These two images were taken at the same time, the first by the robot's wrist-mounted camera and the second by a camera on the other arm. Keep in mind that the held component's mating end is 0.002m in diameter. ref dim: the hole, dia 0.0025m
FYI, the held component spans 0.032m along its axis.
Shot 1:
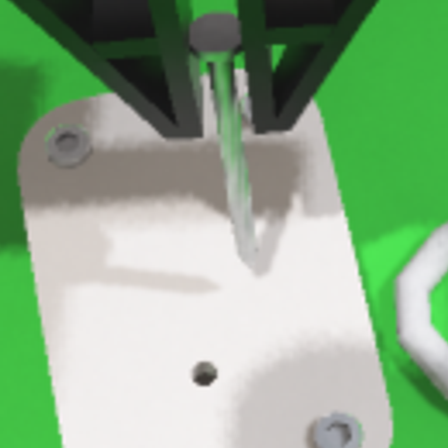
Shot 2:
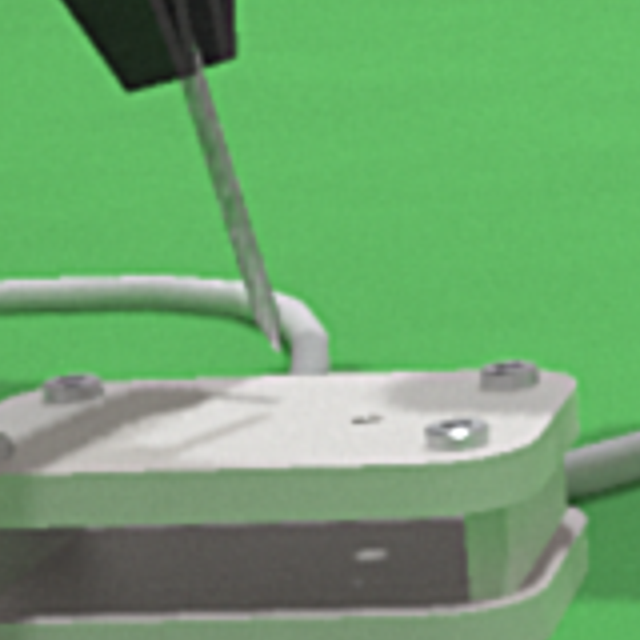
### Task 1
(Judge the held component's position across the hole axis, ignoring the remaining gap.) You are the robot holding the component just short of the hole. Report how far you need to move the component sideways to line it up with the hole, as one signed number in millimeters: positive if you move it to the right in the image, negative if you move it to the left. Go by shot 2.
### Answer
+6.2 mm
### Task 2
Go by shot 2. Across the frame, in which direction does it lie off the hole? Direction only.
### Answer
left
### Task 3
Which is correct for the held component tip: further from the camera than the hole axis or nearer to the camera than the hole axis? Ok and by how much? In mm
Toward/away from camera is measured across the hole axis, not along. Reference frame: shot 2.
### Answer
further, 7.9 mm
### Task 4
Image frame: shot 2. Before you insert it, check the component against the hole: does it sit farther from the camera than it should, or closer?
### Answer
Farther
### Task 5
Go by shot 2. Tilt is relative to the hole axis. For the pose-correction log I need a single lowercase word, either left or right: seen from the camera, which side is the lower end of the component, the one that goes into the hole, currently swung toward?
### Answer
right
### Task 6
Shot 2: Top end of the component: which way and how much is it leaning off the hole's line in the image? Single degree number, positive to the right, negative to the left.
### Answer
-12°
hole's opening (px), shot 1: (204, 373)
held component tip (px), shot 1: (249, 268)
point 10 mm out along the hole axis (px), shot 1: (199, 340)
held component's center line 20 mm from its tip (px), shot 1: (230, 135)
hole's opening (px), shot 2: (367, 419)
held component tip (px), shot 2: (278, 351)
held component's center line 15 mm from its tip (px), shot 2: (219, 163)
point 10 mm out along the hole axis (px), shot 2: (355, 287)
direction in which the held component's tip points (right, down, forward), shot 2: [0.26, 0.94, 0.22]
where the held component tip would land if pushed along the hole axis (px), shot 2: (283, 404)
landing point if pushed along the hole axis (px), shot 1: (249, 283)
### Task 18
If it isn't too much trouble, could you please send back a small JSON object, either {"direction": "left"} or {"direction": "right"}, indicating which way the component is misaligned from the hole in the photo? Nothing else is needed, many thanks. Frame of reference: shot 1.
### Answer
{"direction": "right"}
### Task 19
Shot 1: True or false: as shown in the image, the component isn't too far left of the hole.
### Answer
True
